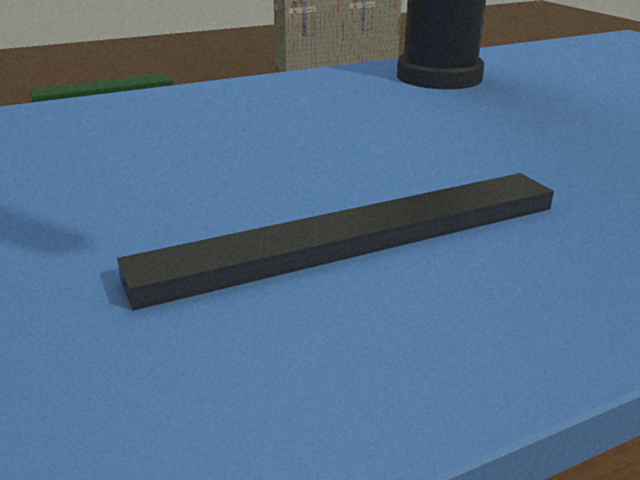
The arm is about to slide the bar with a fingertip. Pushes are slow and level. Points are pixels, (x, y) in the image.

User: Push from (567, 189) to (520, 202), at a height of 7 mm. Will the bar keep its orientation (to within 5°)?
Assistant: Yes.
